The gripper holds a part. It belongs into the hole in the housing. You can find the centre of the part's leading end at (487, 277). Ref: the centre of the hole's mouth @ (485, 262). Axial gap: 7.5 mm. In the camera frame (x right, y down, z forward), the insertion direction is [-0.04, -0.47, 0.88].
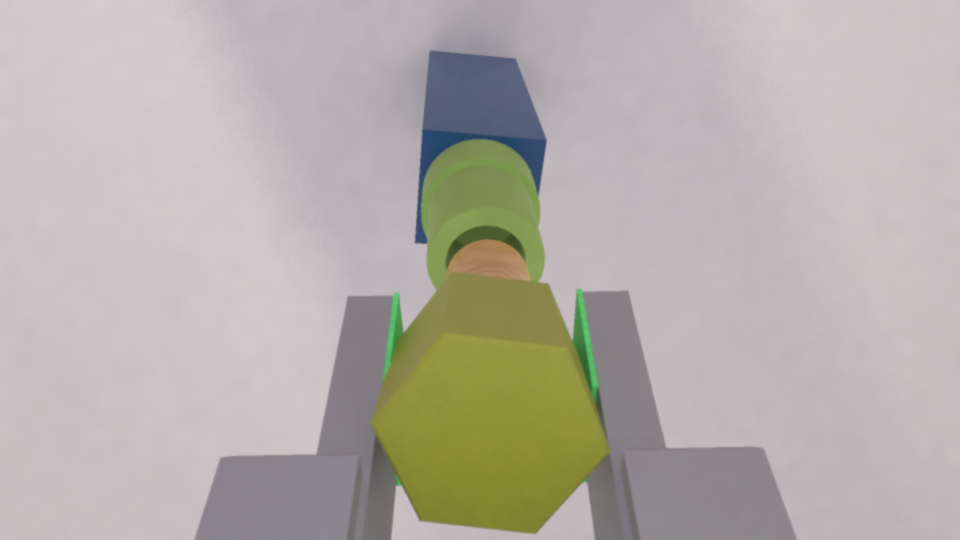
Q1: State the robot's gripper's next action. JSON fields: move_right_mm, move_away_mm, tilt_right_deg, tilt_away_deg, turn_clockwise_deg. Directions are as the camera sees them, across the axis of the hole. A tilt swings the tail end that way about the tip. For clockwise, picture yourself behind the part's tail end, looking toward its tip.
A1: {"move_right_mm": 0.0, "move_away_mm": 0.0, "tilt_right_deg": 1, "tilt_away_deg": 12, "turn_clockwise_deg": 0}
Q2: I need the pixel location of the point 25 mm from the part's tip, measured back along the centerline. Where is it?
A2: (488, 314)
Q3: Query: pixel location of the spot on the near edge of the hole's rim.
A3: (482, 225)
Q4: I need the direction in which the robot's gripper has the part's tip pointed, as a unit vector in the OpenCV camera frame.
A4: [0.00, -0.28, 0.96]
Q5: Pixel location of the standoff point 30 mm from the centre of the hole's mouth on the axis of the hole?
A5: (493, 331)
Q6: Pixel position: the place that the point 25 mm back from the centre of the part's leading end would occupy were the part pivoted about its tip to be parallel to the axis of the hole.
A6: (493, 338)
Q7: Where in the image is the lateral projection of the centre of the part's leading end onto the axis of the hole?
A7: (487, 277)
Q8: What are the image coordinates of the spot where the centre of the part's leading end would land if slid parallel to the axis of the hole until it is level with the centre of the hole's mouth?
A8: (485, 262)
